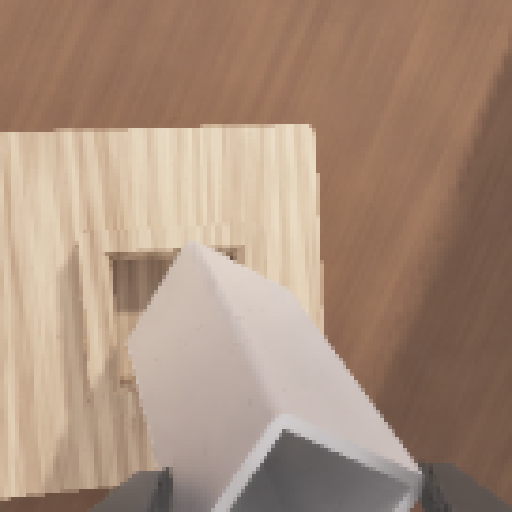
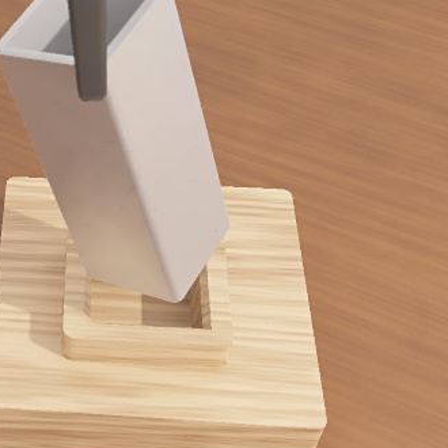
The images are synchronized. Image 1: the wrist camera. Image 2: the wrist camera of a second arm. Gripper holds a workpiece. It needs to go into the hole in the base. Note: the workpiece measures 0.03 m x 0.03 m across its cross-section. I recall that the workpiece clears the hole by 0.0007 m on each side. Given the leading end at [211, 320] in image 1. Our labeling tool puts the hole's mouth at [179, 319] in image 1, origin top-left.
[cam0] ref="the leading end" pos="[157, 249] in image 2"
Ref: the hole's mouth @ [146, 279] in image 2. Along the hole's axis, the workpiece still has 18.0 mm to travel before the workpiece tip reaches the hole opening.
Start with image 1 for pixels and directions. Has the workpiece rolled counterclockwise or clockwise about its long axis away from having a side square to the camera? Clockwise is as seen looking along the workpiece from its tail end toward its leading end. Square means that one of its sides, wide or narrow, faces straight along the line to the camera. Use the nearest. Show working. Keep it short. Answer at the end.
Across its leading end, its midline runs from [178, 371] to [244, 266]
Square to the camera, that would run from [152, 347] to [269, 292]
So it's rolled about 36° counterclockwise
So: Counterclockwise
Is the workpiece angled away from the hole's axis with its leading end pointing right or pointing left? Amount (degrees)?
Left, 2 degrees
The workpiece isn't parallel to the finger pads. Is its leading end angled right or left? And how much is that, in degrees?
Left, 15 degrees
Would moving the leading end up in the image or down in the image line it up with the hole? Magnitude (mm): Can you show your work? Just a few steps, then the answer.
Leading end at [211, 320], hole at [179, 319]
Gap along the axis ≈ 18.0 mm
Pushed straight in, it lands at [198, 314]
Its miss has a component of 5.2 px up in the image
Scale that way ≈ 3.96 px/mm
Offset = 5.2 / 3.96 = 1.3 mm
So: Down, 1.3 mm
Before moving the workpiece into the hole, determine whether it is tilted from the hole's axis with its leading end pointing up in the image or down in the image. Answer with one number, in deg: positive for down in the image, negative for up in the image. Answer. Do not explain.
-19
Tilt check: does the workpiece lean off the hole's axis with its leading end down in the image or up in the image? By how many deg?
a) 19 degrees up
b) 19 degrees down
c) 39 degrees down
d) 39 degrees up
a
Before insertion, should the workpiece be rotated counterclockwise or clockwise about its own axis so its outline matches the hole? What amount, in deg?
Counterclockwise, 31 degrees
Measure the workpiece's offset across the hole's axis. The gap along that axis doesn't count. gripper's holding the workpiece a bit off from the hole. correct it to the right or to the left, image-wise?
to the left
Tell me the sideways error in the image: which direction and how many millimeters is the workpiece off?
Right, 5.0 mm
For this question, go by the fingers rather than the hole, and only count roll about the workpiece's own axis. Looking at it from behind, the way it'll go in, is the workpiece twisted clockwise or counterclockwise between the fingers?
clockwise
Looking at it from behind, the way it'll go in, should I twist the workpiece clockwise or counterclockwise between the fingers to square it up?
counterclockwise
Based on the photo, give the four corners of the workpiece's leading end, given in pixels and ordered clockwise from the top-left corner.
[189, 236], [297, 294], [230, 395], [122, 346]
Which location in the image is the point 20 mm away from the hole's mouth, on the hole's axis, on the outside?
[190, 326]
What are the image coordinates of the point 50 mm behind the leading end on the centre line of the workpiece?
[263, 430]
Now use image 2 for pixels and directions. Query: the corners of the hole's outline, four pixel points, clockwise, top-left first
[92, 237], [198, 242], [204, 324], [90, 317]
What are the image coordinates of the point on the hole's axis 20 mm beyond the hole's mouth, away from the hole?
[154, 230]
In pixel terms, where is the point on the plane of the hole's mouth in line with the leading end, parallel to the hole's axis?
[150, 292]
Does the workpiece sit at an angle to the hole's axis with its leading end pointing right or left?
Right
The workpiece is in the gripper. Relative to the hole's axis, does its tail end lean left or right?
Left
